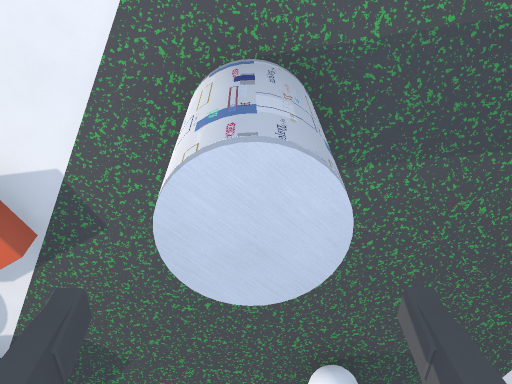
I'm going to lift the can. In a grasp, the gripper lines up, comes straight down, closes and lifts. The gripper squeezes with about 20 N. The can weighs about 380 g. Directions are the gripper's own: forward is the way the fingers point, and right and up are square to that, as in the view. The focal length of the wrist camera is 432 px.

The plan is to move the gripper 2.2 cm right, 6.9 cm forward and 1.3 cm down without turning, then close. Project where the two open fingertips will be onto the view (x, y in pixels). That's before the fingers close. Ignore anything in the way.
(195, 208) and (396, 208)

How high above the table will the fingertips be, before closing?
8.1 cm

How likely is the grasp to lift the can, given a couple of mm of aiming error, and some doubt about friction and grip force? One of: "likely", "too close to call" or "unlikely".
unlikely
